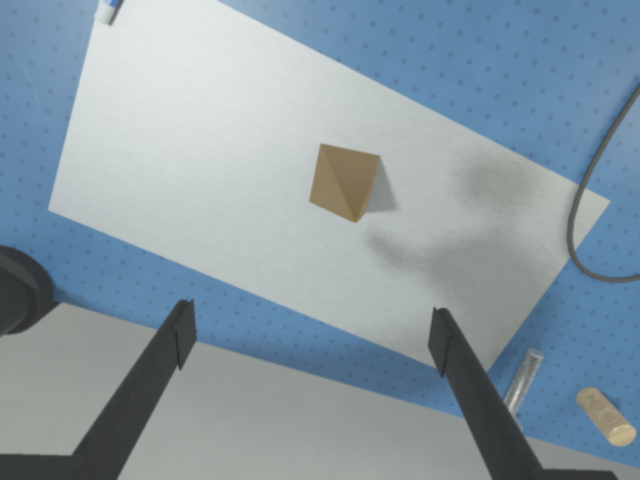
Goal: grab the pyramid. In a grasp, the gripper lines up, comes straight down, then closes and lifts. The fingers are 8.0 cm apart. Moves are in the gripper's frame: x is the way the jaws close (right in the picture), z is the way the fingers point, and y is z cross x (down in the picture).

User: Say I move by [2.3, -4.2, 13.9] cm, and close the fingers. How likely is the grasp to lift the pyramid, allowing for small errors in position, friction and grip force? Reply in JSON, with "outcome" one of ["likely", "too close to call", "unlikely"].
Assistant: {"outcome": "unlikely"}

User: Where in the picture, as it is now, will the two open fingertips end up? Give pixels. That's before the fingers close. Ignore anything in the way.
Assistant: [292, 146] and [419, 150]
